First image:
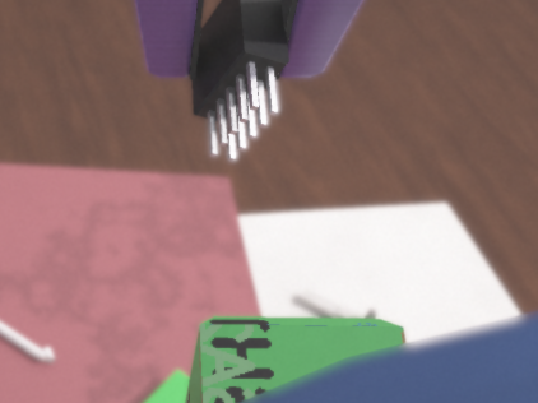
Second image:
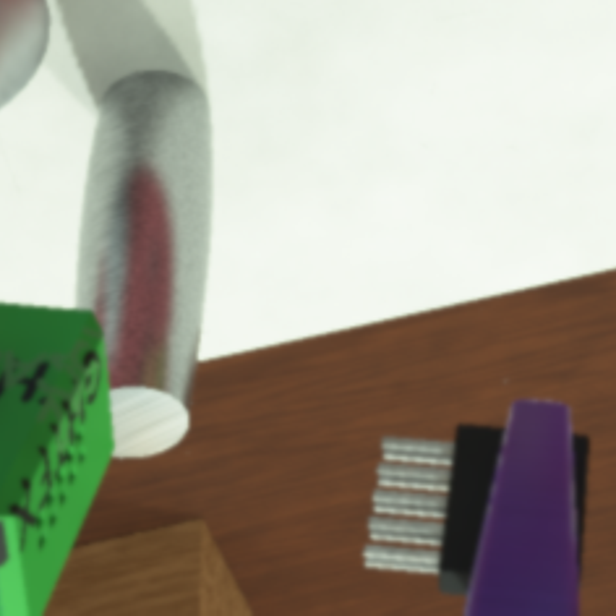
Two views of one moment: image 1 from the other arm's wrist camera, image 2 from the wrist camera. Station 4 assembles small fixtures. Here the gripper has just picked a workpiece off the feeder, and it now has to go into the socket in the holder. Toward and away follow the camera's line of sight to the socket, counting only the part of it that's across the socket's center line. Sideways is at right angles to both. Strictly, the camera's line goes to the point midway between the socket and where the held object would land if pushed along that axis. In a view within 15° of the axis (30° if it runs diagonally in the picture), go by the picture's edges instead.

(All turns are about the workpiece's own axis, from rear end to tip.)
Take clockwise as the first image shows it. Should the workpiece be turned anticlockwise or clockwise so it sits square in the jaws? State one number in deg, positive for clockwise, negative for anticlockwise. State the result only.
-22
